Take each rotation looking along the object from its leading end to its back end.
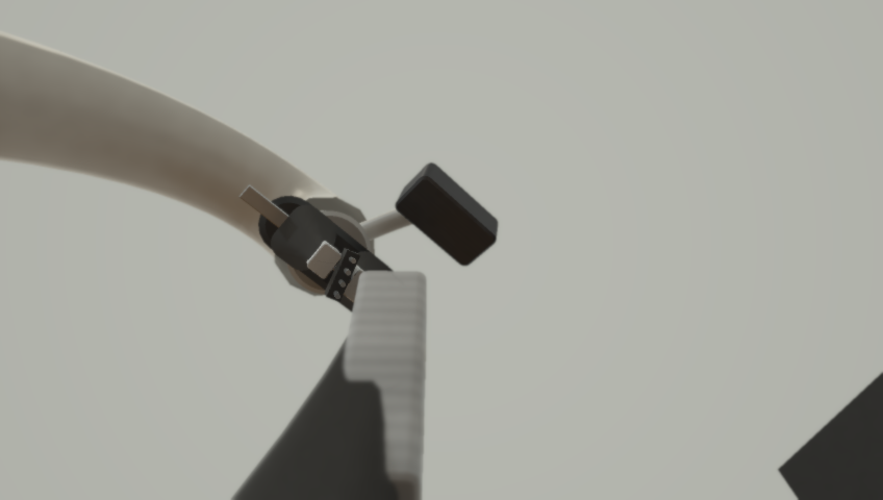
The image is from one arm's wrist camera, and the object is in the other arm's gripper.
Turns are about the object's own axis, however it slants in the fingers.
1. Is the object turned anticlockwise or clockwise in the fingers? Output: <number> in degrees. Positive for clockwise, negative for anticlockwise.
-15.1
